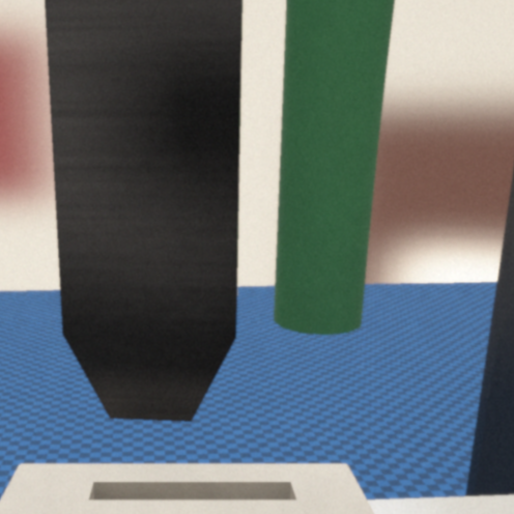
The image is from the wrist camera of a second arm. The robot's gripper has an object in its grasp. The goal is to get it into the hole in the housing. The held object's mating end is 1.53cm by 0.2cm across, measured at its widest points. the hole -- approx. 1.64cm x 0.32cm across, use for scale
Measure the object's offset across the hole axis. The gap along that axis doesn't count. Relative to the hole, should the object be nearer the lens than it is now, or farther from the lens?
Nearer
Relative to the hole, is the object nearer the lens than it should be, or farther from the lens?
Farther
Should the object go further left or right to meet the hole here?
right
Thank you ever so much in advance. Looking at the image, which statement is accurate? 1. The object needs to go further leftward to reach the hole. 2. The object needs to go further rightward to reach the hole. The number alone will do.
2
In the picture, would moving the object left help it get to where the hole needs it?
No
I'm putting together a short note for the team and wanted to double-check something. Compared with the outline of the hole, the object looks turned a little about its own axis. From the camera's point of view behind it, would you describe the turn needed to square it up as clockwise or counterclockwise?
Counterclockwise
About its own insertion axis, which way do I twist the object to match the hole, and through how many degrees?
Counterclockwise, through 6 degrees.
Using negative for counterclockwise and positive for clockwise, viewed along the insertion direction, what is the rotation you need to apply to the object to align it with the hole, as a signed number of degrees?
-6°
